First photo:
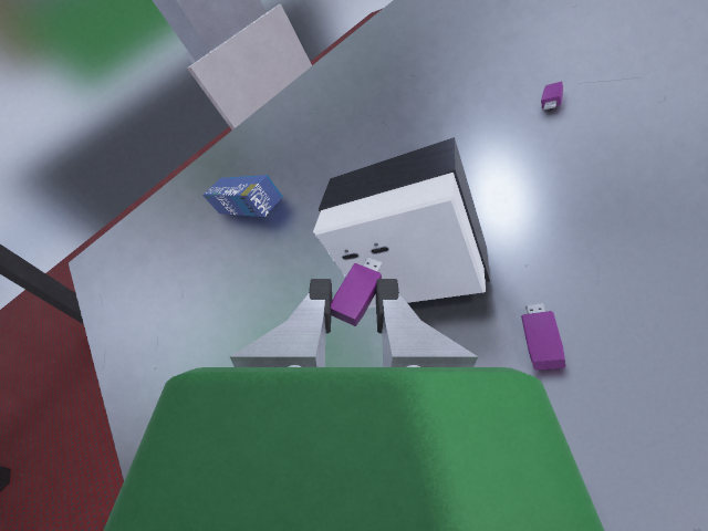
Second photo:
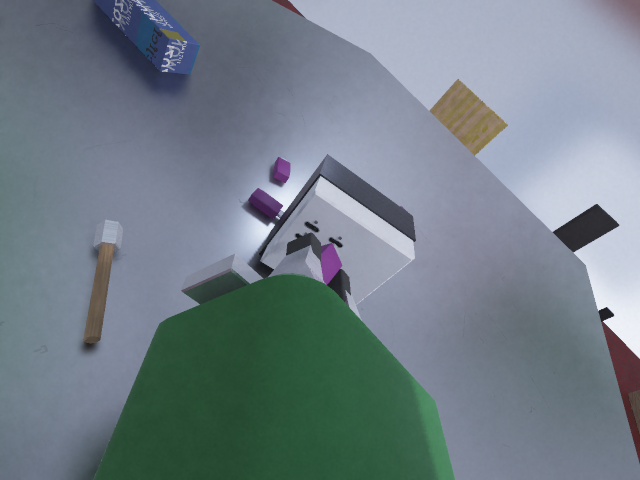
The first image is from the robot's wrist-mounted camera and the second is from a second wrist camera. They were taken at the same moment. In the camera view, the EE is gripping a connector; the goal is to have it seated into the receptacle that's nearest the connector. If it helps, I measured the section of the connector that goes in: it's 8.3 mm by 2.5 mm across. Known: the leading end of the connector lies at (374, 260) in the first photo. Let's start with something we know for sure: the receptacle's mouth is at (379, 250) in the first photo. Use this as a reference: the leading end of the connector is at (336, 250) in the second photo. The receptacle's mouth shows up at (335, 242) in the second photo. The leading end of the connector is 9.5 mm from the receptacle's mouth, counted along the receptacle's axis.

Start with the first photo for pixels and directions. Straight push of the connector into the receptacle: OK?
Not yet. Tilt the connector's back end 16° right and 10° to the near side, pivoting on its leading end. Roll it 26° counterclockwise, as seen from its back end. Move the connector 0.1 cm right and 0.2 cm to the far side. Then push it straight in.
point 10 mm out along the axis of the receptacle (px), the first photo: (376, 265)
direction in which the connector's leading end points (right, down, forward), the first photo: [0.45, -0.76, 0.47]
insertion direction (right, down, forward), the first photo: [0.18, -0.74, 0.65]
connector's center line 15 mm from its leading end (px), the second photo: (324, 263)
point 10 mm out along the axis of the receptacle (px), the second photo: (333, 253)
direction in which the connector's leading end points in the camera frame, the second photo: [0.43, -0.39, 0.82]
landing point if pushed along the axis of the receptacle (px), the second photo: (338, 239)
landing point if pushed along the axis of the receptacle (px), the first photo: (377, 246)
